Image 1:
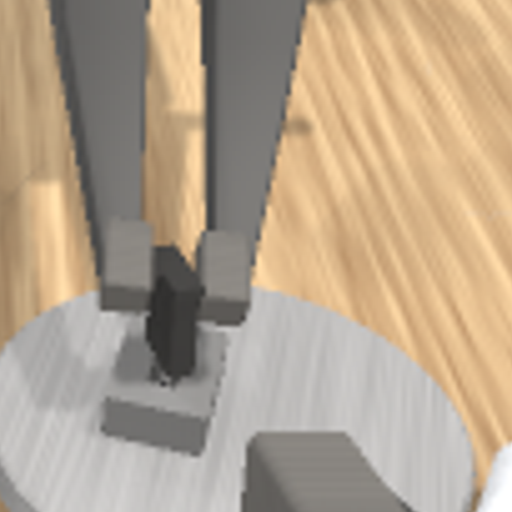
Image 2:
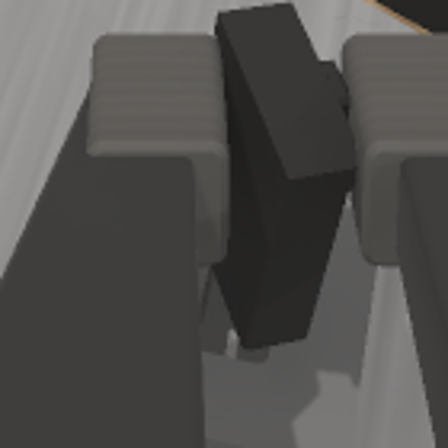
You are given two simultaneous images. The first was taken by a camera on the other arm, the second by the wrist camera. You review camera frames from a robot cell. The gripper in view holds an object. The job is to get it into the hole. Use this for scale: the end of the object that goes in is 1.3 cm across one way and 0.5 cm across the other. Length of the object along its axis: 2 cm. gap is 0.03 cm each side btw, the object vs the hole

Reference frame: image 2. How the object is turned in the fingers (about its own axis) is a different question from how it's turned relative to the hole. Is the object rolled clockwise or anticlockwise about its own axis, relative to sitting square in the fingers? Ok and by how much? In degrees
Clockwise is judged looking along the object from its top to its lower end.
17° anticlockwise

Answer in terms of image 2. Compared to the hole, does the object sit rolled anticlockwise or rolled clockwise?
anticlockwise

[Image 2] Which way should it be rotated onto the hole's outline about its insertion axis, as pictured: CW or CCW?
CW

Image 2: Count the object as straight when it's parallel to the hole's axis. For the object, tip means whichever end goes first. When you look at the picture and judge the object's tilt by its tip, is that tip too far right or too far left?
The tip is too far left.

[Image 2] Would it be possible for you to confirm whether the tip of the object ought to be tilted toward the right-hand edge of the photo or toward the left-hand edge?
It ought to be tilted toward the right-hand edge.
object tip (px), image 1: (169, 357)
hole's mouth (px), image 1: (168, 363)
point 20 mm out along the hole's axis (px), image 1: (180, 276)
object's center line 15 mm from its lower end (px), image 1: (174, 291)
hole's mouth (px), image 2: (244, 279)
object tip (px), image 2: (246, 270)
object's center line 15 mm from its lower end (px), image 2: (278, 137)
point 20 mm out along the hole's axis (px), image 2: (273, 93)
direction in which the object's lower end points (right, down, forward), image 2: [-0.11, 0.78, 0.61]
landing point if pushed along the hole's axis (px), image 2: (244, 282)
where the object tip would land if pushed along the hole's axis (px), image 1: (168, 363)

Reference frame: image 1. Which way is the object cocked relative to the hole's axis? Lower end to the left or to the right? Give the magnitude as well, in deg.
3° right

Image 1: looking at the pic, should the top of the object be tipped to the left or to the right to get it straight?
right
